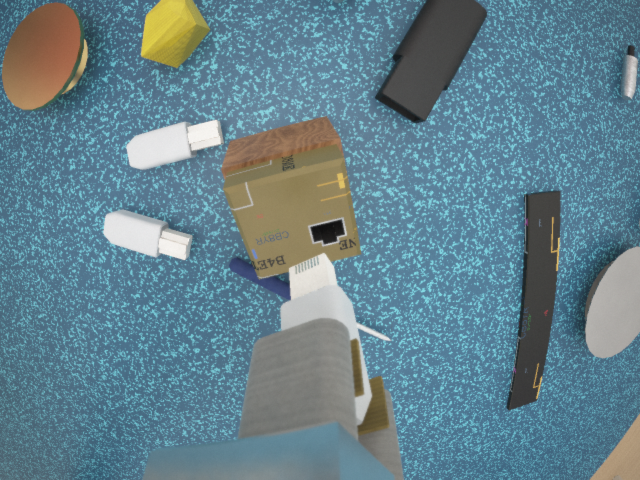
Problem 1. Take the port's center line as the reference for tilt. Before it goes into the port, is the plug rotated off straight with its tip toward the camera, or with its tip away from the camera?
It's rotated with its tip toward the camera.
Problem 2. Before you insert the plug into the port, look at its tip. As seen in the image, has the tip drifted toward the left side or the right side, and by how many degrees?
The right side, 2 degrees
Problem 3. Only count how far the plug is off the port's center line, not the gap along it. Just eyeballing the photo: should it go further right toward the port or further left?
It should go further right.
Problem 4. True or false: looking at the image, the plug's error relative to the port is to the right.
False
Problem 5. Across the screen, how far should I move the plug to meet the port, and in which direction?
7.9 mm to the right
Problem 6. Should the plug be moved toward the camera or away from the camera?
away from the camera
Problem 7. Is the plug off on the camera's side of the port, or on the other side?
the camera's side
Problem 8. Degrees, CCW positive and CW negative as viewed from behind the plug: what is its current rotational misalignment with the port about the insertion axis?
15°
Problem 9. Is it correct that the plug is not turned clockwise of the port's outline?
Yes
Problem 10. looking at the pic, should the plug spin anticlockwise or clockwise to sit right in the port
clockwise
